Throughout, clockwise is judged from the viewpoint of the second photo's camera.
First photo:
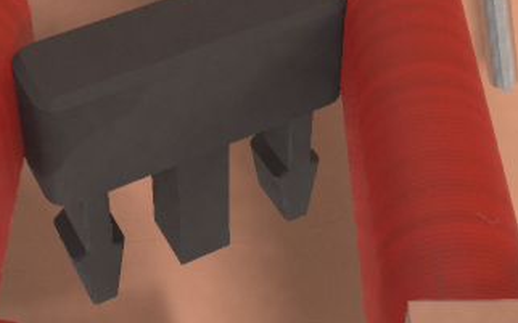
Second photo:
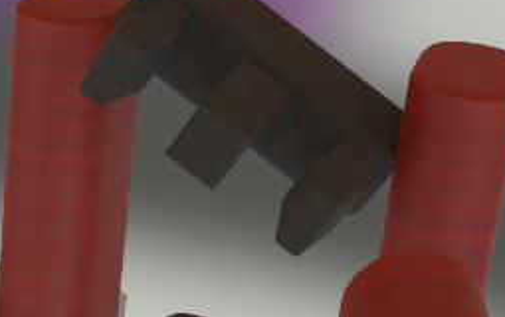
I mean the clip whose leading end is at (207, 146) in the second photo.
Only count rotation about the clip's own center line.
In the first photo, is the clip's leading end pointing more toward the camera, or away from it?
away

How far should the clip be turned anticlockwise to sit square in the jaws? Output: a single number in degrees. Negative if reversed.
28.3
